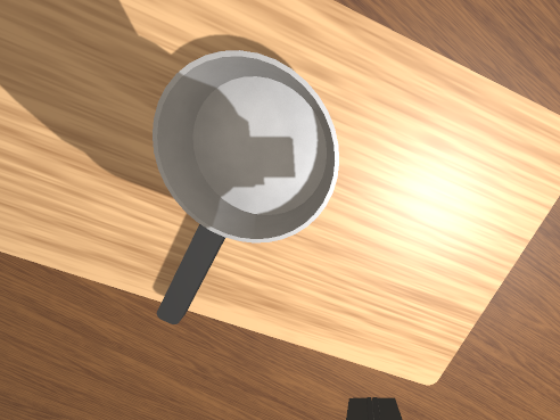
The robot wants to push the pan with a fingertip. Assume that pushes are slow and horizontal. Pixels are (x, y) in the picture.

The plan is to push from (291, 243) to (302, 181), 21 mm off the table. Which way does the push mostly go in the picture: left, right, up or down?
up

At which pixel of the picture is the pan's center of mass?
(253, 160)

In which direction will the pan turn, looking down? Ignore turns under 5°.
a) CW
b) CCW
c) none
b
